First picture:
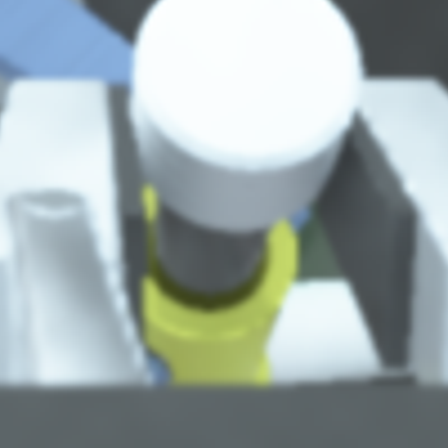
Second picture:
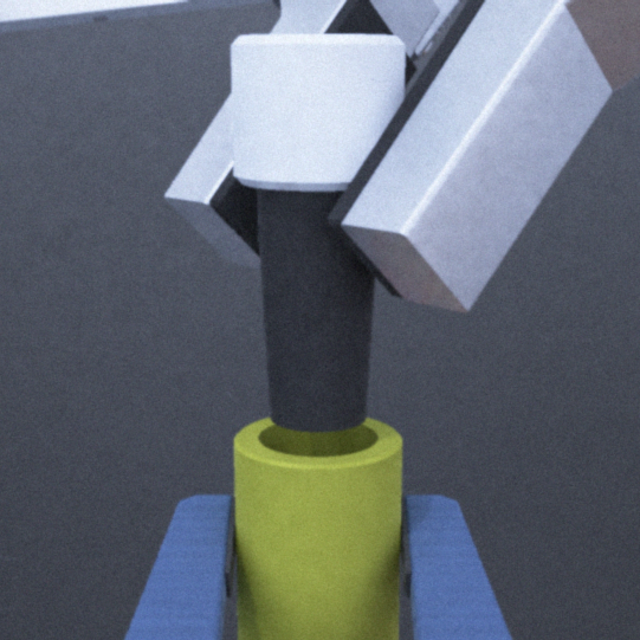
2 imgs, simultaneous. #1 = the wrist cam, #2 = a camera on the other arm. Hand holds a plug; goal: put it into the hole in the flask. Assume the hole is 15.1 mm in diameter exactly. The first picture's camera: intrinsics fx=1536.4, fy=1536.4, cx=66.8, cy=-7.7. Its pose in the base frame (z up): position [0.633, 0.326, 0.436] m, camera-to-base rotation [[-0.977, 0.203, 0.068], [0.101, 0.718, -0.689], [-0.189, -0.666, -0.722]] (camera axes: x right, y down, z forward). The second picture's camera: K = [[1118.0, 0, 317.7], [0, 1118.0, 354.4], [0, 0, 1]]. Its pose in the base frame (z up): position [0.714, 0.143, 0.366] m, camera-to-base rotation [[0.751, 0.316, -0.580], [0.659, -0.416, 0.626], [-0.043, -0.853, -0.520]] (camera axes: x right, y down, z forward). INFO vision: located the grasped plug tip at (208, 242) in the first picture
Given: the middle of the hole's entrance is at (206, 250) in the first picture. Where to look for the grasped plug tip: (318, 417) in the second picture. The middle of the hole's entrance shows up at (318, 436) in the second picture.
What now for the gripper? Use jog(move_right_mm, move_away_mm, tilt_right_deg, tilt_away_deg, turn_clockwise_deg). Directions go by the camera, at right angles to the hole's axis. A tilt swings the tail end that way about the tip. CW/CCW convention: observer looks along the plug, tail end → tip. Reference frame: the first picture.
jog(0.0, 0.0, 0, 0, 0)
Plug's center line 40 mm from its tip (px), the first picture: (242, 89)
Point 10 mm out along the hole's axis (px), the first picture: (213, 218)
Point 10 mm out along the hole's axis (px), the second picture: (318, 359)
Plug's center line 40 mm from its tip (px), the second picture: (318, 87)
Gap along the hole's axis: 2.6 mm
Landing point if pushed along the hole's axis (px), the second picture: (318, 436)
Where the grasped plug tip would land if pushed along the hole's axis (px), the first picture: (206, 250)
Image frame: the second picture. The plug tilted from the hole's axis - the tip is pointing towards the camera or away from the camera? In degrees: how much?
0°
